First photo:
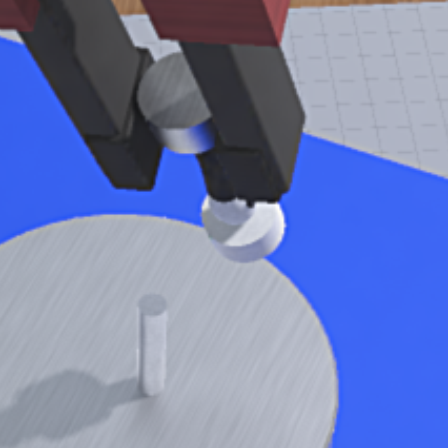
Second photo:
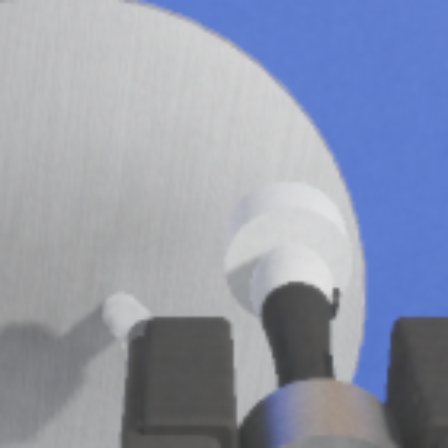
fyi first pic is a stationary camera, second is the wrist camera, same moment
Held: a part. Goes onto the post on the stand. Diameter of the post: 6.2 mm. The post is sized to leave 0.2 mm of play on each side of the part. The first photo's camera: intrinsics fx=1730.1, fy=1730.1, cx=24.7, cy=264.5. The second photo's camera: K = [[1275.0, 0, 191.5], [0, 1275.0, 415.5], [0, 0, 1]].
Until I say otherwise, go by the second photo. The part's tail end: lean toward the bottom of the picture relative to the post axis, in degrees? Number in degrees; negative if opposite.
19

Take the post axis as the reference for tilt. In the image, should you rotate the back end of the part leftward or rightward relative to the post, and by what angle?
Rightward, 10°

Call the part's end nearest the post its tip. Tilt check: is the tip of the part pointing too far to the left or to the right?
right

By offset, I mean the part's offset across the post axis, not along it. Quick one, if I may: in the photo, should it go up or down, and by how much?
Down, 15 mm

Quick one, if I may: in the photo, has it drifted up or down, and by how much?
Up, 15 mm

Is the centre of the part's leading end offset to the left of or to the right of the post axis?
right

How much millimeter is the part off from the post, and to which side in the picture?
16 mm to the right
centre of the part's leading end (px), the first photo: (247, 228)
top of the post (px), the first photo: (152, 304)
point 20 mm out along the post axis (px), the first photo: (154, 244)
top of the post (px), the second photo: (147, 340)
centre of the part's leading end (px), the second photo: (284, 238)
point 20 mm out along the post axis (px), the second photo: (172, 366)
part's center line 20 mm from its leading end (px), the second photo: (295, 308)
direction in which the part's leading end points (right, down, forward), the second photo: [0.00, -0.52, 0.85]
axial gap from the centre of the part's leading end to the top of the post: 13 mm
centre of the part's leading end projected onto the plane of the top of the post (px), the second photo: (260, 230)
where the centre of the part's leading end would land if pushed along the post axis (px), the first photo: (243, 269)

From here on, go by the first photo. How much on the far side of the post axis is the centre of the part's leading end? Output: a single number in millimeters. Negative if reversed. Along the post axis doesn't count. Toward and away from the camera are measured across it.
11

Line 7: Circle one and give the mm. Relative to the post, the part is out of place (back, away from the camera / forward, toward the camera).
Back, away from the camera, 11 mm
